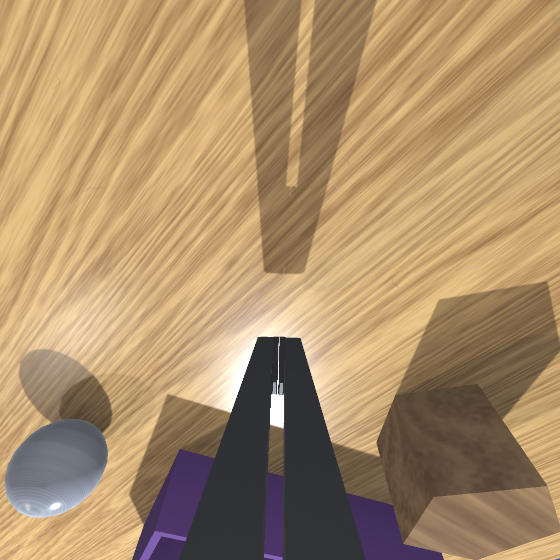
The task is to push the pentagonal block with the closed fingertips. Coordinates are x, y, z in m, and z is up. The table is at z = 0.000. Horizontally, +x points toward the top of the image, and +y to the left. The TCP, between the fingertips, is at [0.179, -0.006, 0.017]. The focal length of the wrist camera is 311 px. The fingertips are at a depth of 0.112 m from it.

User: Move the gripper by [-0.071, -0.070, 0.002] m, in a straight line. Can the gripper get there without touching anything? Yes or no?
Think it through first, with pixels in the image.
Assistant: Path of the gripper's tip: [279, 342] to [429, 464]
Height above the table: 0.017 m to 0.019 m
After 0.064 m, a finger hits the pentagonal block at [429, 503].
Answer: No
